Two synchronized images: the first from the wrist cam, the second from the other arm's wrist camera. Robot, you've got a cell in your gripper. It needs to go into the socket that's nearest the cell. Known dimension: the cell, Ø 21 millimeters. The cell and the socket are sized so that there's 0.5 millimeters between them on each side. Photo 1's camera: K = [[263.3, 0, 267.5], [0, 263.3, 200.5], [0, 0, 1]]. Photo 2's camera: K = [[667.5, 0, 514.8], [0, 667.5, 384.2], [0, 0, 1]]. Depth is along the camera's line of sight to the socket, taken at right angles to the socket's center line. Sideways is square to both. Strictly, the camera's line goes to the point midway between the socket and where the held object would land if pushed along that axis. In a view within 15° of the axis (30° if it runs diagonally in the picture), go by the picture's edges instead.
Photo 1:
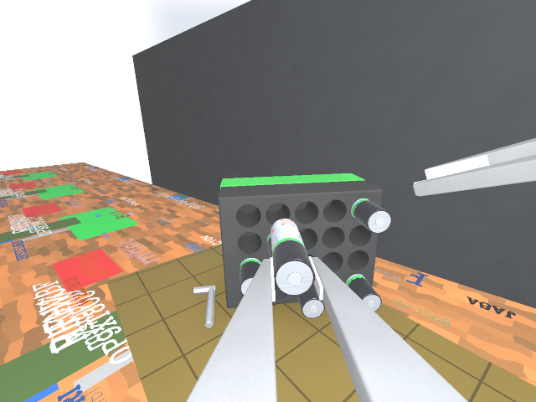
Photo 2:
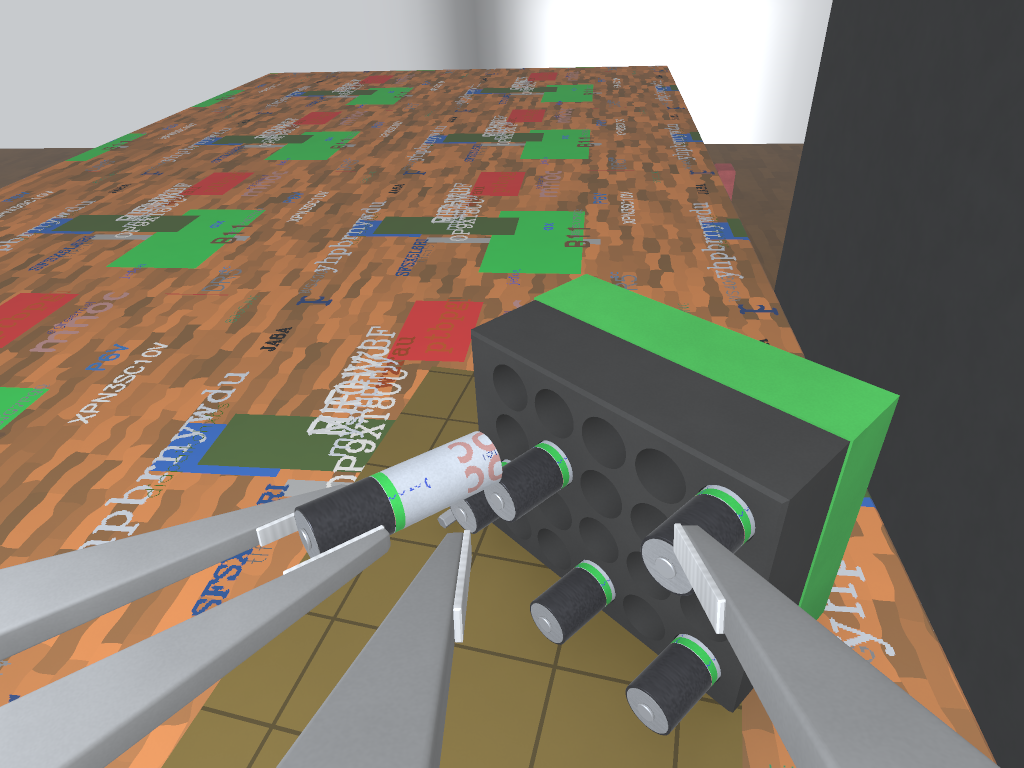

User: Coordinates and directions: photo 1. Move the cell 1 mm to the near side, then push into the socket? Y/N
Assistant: No. Tilt the cell's tail end 3 degrees right and 5 degrees to the far side, pivoting on its leading end. Then make that move, and slide it straight in.
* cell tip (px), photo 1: x=284, y=231
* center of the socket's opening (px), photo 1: x=277, y=214
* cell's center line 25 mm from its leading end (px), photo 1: x=287, y=244
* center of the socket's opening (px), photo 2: x=553, y=413
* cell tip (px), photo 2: x=486, y=457
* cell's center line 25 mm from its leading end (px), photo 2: x=428, y=483
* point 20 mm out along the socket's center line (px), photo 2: x=517, y=435
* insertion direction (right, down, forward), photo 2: [0.74, -0.40, 0.55]
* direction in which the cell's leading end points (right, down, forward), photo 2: [0.79, -0.31, 0.53]
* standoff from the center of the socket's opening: 36 mm
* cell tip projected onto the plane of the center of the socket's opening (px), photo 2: x=553, y=416
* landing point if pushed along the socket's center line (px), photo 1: x=278, y=215
